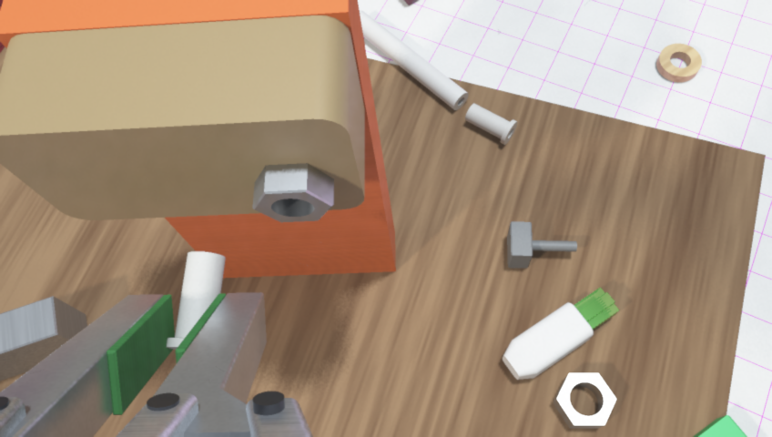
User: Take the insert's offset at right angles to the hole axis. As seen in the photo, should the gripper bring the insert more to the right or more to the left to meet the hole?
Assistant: It should bring it more to the right.
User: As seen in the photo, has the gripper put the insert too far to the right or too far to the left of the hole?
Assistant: It has put it too far to the left.
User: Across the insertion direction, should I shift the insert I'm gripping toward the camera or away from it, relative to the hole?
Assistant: I should shift it toward the camera.
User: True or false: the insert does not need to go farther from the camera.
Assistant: True
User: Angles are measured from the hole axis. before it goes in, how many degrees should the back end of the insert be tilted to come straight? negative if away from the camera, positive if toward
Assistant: +9°
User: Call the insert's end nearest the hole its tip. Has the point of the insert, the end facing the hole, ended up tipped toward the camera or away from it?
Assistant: Toward the camera
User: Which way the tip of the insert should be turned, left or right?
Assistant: It should be turned to the left.
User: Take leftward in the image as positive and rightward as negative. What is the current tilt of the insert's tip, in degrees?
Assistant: -3°
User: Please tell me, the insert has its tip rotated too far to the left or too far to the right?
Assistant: Too far to the right.
